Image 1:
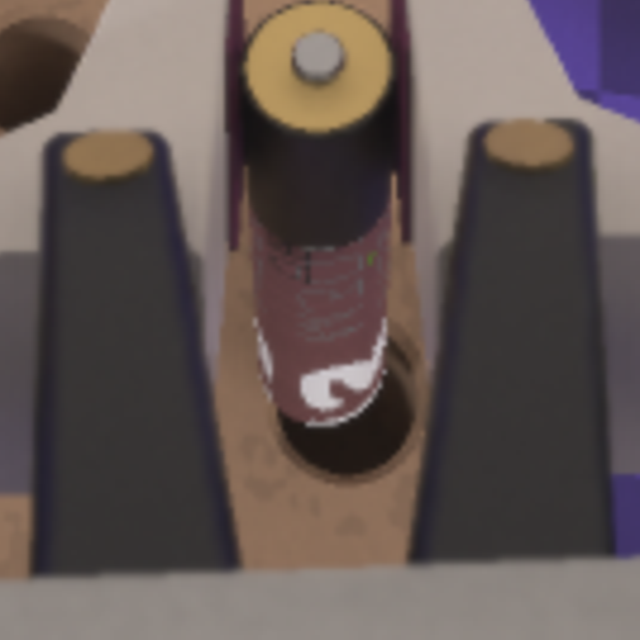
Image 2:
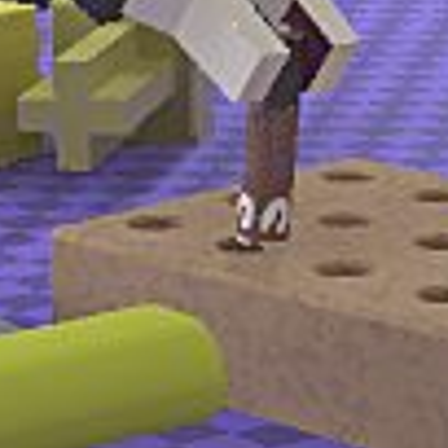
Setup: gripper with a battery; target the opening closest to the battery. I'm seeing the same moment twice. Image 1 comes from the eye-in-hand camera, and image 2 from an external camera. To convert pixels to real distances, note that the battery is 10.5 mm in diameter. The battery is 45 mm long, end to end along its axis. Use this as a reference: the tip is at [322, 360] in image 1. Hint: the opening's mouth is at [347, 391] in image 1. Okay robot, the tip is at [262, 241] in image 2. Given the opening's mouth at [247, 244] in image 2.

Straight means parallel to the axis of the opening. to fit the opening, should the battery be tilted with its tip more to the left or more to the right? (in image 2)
right
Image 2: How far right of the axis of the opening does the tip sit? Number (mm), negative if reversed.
3.0
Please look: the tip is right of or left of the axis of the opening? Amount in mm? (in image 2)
Right, 3.0 mm
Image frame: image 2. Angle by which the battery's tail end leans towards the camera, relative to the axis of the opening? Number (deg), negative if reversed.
2
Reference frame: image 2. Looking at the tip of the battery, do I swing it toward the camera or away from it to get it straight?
Toward
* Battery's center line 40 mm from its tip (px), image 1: [318, 97]
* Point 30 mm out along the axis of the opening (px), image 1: [370, 251]
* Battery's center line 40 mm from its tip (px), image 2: [278, 50]
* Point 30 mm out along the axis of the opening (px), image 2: [244, 100]
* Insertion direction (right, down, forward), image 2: [0.05, 0.97, 0.26]
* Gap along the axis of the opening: 0.7 mm
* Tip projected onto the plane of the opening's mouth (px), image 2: [262, 244]
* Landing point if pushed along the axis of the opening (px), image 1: [321, 363]
